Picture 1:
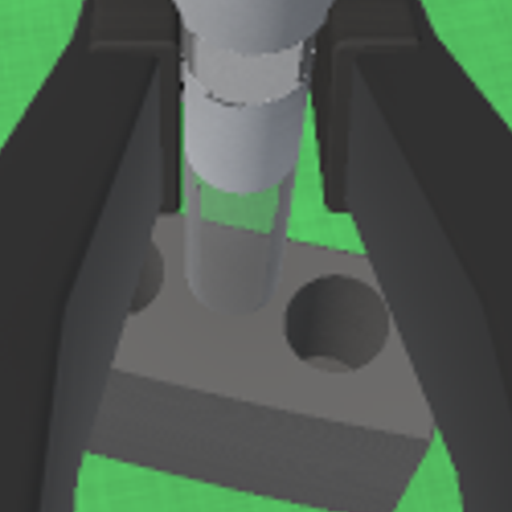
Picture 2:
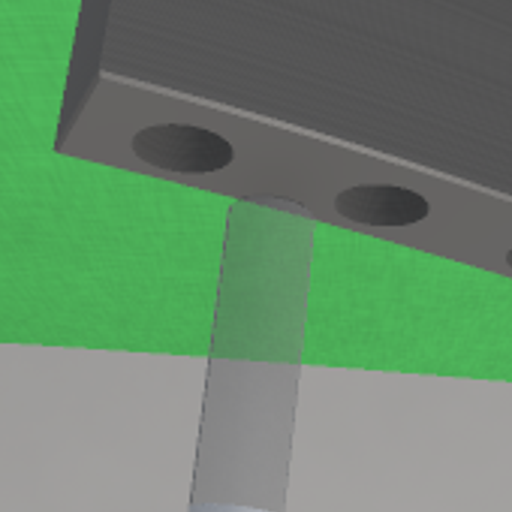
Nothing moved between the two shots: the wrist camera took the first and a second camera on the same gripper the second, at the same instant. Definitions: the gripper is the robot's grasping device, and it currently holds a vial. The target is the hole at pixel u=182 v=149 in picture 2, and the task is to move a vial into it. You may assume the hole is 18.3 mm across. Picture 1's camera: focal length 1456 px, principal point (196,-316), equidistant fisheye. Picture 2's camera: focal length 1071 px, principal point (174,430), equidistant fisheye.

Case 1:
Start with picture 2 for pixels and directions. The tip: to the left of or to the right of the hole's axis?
Right
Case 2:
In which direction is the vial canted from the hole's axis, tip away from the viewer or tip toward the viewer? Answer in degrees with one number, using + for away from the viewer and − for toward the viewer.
+1
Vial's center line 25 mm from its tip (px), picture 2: (256,340)
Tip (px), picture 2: (271,212)
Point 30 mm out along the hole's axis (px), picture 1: (349,263)
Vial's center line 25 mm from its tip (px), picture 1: (237,221)
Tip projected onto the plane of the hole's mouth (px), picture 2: (274,182)
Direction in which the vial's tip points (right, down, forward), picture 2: [0.13, -0.96, 0.24]
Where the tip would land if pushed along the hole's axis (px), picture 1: (233,286)
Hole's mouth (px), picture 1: (337,323)
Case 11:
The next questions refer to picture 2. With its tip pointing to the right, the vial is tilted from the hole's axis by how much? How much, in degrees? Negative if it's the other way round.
+1
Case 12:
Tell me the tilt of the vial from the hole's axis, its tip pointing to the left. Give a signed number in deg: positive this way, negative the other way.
-1
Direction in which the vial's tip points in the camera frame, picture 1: [0.00, 0.68, 0.74]
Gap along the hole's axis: 0.63 cm
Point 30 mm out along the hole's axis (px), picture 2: (162,307)
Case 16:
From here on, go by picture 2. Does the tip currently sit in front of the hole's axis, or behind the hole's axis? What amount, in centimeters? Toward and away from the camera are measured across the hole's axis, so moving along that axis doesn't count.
0.88 cm behind
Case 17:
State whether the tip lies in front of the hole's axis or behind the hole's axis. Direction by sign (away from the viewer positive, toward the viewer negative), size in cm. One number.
+0.88
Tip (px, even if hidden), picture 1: (233,273)
